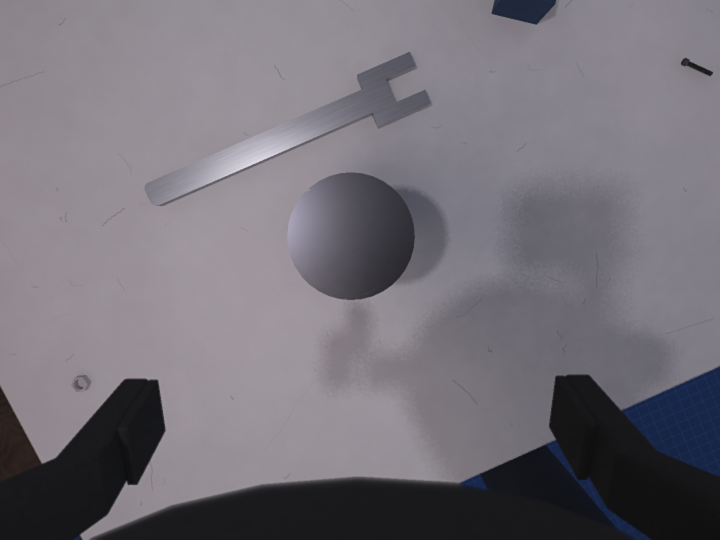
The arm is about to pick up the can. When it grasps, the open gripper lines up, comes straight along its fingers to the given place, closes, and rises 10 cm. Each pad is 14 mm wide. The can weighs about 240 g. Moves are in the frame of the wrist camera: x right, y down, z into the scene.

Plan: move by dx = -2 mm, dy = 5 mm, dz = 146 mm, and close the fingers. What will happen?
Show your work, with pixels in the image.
Open fingertips: (265, 342) and (443, 340)
Their height above the table: 98 mm
Way in: clear.
Between the pads: nothing. They close 20 mm to the side of it.
Answer: The fingers miss it, and close on air.
